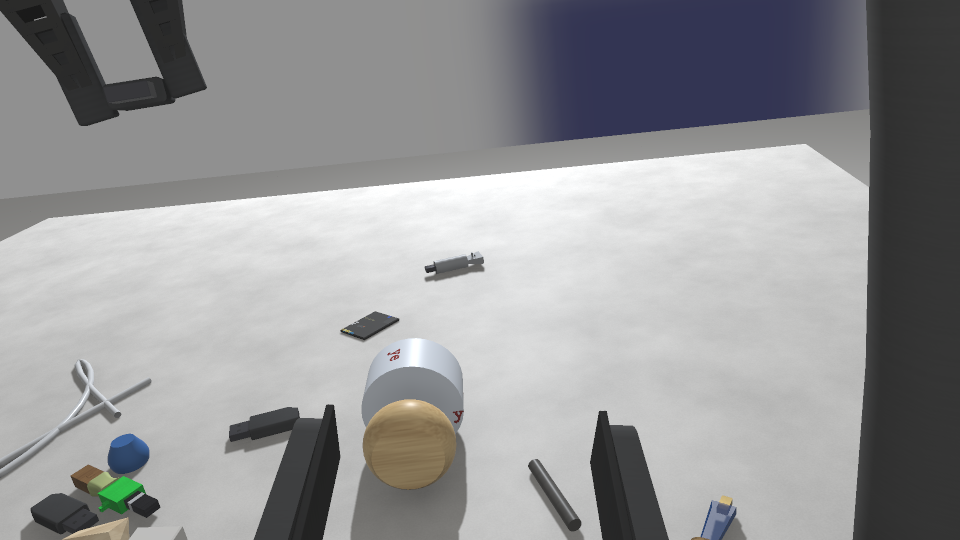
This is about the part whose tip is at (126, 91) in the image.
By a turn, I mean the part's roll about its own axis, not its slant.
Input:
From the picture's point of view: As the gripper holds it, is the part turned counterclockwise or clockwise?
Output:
Clockwise

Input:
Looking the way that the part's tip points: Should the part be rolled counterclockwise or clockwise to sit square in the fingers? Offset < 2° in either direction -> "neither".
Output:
Clockwise

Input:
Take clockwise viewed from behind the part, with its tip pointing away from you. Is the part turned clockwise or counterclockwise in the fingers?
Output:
Counterclockwise
